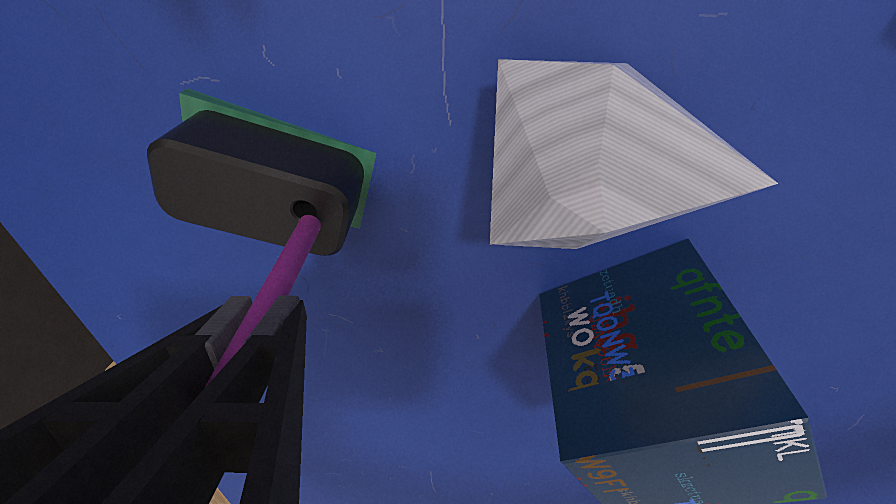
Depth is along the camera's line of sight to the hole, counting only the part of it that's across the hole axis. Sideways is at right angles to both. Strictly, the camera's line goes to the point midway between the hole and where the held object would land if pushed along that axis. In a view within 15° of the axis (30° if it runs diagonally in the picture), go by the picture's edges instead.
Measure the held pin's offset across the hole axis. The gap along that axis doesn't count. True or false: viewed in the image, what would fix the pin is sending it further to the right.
False
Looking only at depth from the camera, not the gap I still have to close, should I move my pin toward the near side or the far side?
Toward the near side.
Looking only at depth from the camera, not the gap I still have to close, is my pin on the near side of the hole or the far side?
It's on the far side.
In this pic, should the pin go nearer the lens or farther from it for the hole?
Nearer
